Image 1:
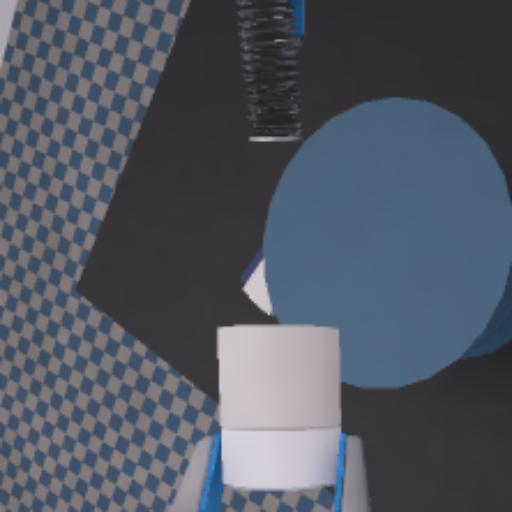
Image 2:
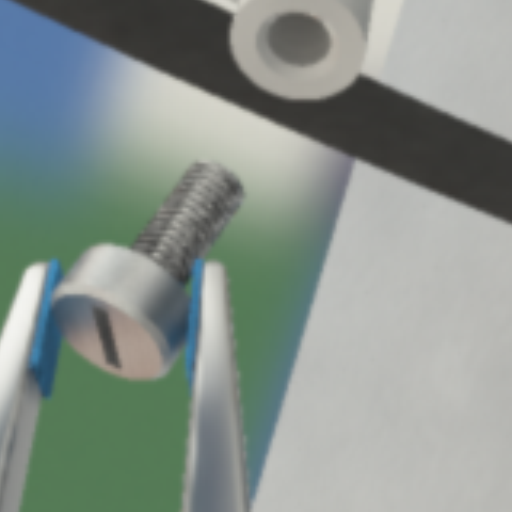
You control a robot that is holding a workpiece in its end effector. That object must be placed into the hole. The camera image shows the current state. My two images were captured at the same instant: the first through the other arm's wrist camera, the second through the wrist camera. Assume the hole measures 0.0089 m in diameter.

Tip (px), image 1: (276, 141)
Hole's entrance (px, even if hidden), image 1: (279, 329)
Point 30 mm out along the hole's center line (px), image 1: (273, 128)
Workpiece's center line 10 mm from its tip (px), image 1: (270, 63)
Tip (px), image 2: (217, 183)
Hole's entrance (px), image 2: (297, 46)
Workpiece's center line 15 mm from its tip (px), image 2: (157, 266)
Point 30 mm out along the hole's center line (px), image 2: (263, 200)
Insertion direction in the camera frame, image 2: [0.12, -0.77, 0.62]
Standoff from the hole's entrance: 2.6 cm
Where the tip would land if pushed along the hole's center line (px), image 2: (251, 52)
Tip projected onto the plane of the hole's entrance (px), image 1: (281, 326)
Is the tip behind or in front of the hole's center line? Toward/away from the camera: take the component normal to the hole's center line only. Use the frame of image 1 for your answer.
In front
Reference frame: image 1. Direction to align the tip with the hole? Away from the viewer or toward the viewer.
Away
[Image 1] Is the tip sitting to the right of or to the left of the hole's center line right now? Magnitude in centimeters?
0.0 cm
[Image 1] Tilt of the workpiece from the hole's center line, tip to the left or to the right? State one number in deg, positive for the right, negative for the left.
3.3
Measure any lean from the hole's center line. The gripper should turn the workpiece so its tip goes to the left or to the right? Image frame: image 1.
So the tip goes to the left.
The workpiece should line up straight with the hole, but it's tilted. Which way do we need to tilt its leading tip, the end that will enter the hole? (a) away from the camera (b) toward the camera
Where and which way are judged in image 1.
b
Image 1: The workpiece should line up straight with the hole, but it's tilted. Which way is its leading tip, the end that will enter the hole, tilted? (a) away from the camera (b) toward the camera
a
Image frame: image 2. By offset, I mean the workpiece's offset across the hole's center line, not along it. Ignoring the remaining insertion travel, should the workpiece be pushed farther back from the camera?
No.
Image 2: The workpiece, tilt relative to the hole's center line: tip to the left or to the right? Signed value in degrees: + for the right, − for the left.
16.3
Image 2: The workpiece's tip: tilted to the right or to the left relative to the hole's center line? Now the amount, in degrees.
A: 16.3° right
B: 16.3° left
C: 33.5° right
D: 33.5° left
A
